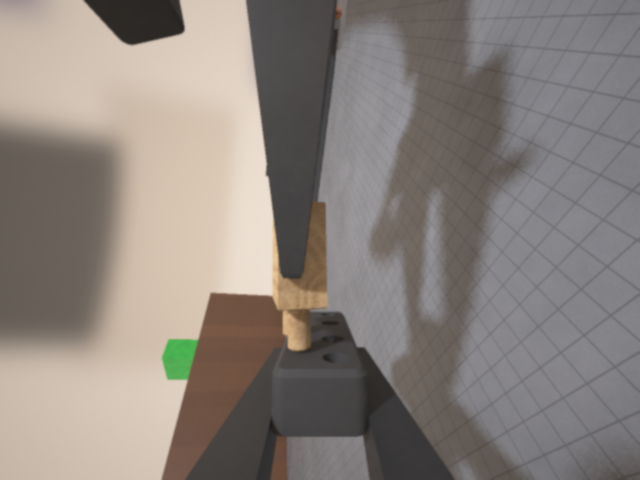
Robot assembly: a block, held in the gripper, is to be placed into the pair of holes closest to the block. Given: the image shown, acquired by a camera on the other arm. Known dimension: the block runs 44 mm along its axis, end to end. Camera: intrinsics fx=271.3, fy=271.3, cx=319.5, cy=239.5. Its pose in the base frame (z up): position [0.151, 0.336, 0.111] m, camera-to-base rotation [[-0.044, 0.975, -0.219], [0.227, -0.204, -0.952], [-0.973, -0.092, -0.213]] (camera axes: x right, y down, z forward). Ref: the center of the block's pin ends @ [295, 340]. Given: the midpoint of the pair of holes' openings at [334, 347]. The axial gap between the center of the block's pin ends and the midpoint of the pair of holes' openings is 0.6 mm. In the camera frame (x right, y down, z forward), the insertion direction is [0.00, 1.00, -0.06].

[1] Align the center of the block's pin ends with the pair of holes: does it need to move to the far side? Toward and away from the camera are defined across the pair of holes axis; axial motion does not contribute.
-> no
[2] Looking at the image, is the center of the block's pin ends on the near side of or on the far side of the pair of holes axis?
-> far side
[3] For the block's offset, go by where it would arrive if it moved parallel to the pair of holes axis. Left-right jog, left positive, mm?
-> -12.8 mm
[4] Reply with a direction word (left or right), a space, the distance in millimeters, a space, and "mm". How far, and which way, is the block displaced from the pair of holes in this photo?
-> left 12.8 mm
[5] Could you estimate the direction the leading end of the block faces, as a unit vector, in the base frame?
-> [0.99, -0.11, -0.09]
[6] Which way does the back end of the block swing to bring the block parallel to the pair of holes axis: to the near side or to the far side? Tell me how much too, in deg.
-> 2 degrees to the near side
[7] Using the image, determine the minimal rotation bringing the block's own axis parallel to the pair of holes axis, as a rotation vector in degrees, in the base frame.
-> [0, 0, -2]
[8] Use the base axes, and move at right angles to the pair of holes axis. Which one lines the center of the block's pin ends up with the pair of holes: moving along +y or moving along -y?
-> +y
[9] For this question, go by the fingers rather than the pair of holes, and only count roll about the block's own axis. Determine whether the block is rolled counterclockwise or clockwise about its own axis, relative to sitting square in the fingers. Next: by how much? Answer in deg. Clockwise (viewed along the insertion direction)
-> 12 degrees counterclockwise
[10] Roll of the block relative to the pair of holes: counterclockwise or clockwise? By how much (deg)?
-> 12 degrees counterclockwise
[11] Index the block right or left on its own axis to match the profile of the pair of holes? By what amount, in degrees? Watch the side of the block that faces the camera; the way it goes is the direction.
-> 12 degrees left
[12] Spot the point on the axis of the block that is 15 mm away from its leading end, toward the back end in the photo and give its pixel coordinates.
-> [295, 295]
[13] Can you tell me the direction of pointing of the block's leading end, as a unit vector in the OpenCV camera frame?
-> [0.01, 1.00, -0.09]
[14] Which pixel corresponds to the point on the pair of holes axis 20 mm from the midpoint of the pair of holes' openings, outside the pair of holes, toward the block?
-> [334, 284]
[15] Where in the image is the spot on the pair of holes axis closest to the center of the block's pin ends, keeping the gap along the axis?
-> [334, 345]
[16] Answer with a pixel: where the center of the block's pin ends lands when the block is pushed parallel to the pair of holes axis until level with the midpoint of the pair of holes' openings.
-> [295, 342]
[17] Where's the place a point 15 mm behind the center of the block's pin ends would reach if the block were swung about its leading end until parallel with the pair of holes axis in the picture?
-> [295, 296]
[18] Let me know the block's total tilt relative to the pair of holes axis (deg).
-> 2
